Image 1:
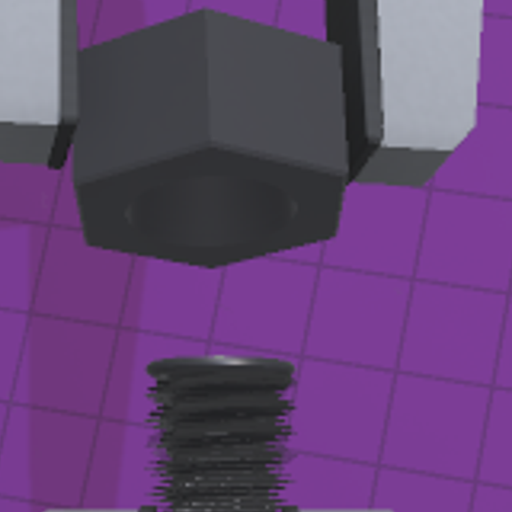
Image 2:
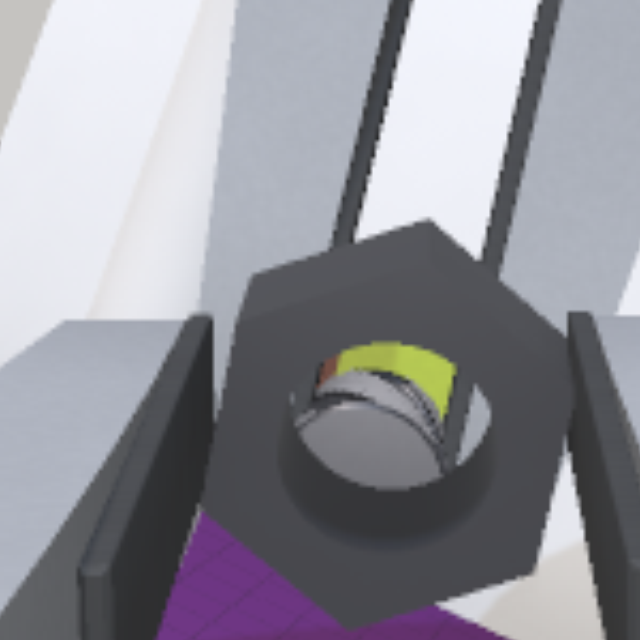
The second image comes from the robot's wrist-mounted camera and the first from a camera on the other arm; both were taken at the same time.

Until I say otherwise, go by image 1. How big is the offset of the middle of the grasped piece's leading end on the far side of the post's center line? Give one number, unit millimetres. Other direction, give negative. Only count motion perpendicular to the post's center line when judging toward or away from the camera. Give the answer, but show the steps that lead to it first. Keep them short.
Leading end at (211, 213), post at (220, 363)
Gap along the axis ≈ 10.2 mm
Pushed straight on, it lands at (211, 352)
Its miss has a component of 10.9 px closer to the camera
Scale that way ≈ 1.42 px/mm
Offset = 10.9 / 1.42 = 7.7 mm
So: -7.7
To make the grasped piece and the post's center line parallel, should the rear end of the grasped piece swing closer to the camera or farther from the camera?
closer
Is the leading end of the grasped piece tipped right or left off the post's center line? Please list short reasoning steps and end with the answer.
Leading end at (211, 213)
10 mm back along its center line: (206, 89)
If it were straight, that would be at (211, 77)
The difference has a component of 5.4 px left
At about 13.55 px/mm, that's 5.4 / 13.55 = 0.4 mm
Its rear end leans asin(0.4 / 10) = 2° that way, so its leading end points right
So: right
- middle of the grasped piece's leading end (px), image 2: (391, 391)
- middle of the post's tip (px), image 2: (358, 491)
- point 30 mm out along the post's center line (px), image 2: (340, 571)
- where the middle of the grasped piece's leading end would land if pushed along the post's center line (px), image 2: (394, 377)
